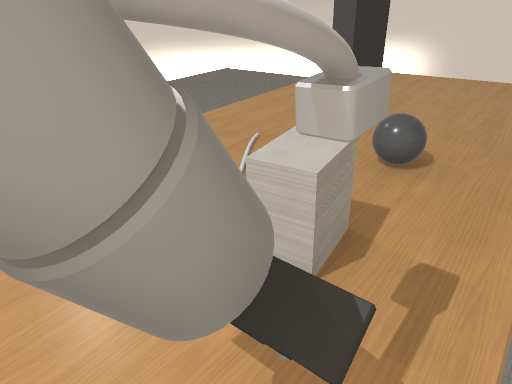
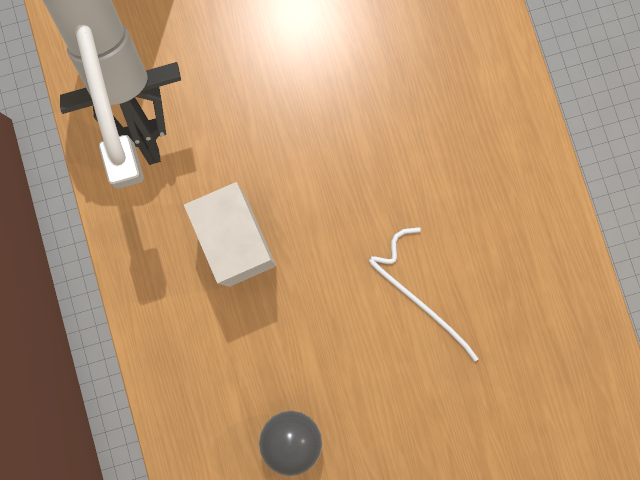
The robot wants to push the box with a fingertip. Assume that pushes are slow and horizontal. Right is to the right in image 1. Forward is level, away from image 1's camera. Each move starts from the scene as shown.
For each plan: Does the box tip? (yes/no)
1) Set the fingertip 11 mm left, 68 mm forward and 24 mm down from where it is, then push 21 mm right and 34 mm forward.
no
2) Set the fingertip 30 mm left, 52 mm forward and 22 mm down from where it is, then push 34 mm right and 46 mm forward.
no
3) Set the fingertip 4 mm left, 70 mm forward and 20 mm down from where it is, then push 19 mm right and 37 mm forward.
no
